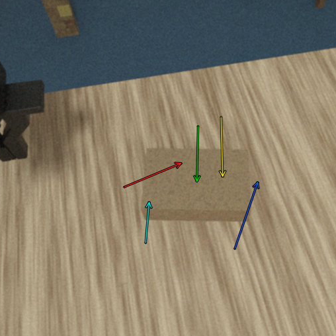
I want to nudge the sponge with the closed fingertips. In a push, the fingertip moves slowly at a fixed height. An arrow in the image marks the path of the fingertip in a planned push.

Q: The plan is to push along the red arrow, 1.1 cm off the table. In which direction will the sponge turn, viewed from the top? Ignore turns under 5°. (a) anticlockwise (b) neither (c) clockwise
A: c
